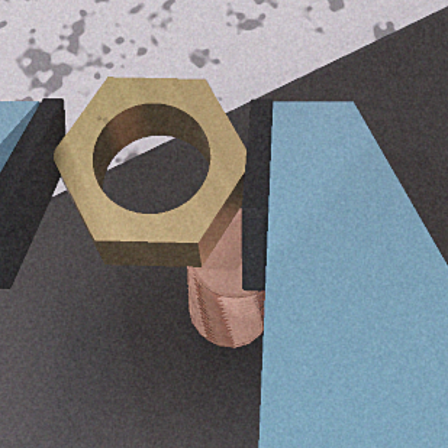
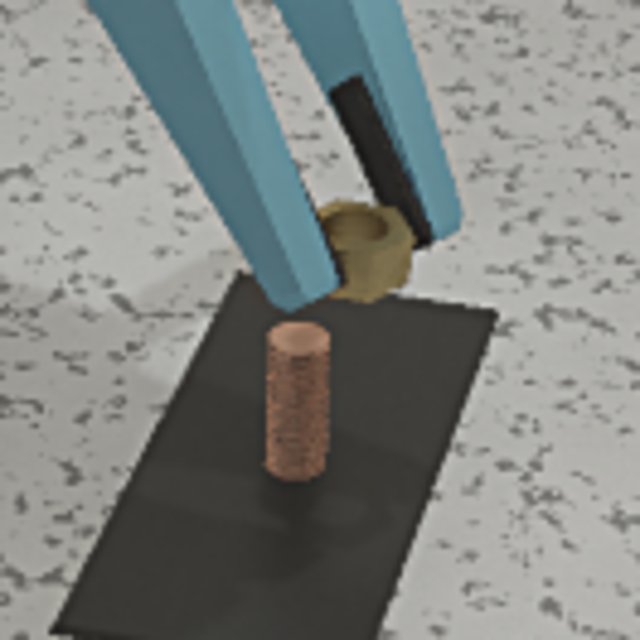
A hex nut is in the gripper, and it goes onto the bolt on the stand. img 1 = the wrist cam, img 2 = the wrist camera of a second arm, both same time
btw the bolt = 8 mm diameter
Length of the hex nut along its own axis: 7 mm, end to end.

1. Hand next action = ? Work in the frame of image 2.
Swing the hex nut's upper end 2° toward the viewer, pivoting on its lower end. Move the hex nut 6.3 mm to the left and 2.8 mm toward the viewer. Then push it straight on.
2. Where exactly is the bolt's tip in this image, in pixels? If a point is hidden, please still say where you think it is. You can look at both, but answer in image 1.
(235, 251)
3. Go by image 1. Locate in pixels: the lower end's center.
(158, 187)
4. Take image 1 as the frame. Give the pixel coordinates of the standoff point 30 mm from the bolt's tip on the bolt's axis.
(248, 116)
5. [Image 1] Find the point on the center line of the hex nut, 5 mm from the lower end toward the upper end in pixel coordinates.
(153, 165)
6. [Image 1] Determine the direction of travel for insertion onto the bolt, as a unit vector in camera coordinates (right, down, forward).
[-0.04, 0.40, 0.92]
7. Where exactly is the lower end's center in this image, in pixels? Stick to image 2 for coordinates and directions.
(351, 275)
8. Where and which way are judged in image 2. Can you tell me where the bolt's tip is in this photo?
(299, 337)
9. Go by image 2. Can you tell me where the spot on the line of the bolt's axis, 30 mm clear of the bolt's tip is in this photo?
(305, 120)
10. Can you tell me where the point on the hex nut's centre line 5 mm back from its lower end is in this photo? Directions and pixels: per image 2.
(354, 239)
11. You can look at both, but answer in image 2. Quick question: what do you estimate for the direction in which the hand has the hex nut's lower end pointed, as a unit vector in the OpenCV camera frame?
[-0.05, 0.74, 0.67]
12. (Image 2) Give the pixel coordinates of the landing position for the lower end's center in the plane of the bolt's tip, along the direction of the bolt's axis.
(349, 327)
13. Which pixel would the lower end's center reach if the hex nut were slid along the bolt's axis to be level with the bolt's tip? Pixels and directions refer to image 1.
(160, 216)
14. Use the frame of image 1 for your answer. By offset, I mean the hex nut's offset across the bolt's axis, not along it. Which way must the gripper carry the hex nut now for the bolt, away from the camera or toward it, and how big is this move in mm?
Toward the camera, 3.0 mm.
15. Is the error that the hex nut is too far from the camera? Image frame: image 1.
Yes
